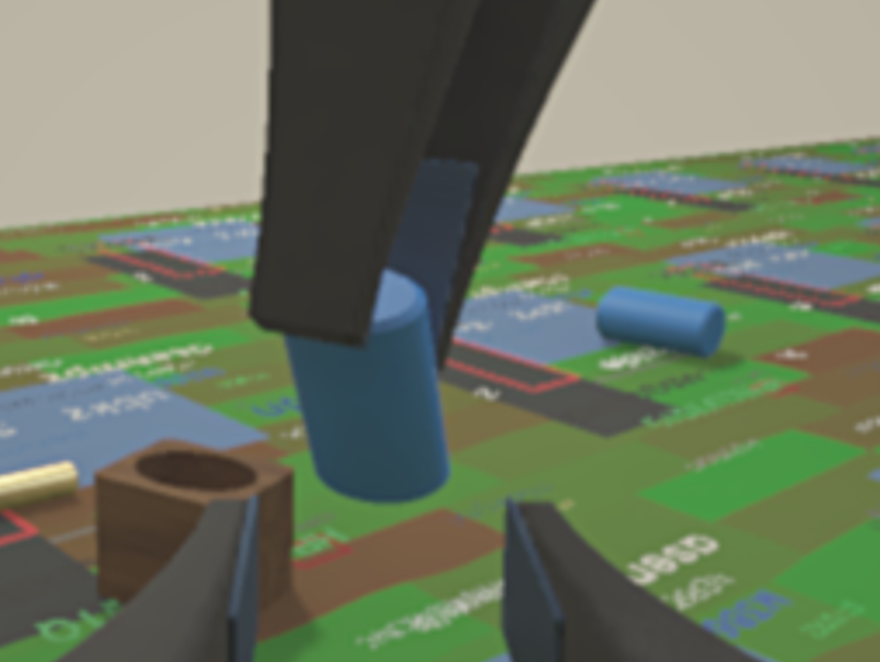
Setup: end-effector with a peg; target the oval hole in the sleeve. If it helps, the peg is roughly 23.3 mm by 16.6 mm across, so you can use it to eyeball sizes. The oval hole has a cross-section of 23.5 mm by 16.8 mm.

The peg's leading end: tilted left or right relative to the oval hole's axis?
Right
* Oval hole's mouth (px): (195, 470)

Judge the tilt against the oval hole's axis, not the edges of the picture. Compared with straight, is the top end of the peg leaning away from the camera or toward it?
Toward

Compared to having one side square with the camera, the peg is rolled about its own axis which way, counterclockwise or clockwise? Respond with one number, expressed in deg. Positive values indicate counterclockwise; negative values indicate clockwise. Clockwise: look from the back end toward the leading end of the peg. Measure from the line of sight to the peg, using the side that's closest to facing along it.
-33
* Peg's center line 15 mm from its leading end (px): (368, 399)
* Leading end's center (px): (381, 472)

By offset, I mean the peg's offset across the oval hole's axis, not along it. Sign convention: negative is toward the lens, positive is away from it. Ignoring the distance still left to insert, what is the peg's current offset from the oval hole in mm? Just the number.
-15.6

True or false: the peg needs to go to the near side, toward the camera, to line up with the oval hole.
False
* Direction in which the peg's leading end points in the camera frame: [0.16, 0.79, 0.59]

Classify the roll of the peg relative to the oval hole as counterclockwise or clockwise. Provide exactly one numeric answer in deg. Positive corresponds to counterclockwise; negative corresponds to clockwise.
0
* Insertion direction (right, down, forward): [-0.03, 0.95, 0.30]

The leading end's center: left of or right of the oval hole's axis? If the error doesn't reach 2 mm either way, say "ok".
Right

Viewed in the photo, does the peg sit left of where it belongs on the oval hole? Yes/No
No
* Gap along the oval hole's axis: 6.5 mm
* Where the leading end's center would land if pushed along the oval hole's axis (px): (380, 509)
